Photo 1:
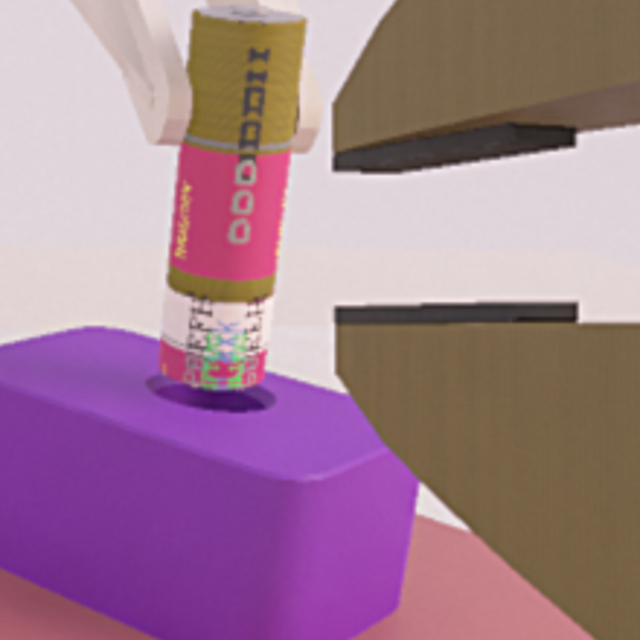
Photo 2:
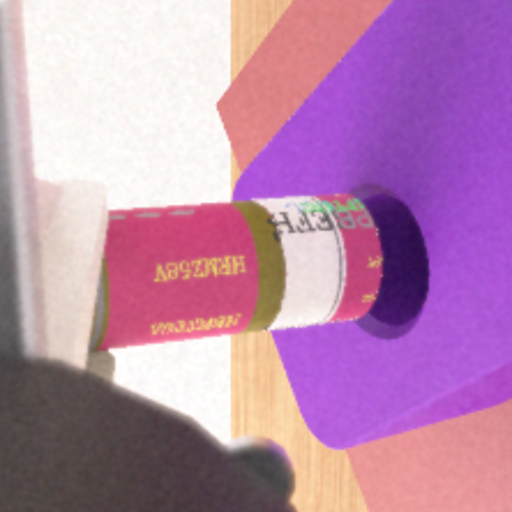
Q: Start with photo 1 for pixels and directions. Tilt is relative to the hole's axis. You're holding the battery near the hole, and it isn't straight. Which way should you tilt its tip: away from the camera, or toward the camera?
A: toward
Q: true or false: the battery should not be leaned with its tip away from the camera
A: true
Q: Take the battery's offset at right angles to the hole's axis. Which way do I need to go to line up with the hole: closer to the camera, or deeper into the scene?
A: Deeper into the scene.
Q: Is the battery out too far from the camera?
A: No
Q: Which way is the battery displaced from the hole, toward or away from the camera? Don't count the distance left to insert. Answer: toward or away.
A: toward
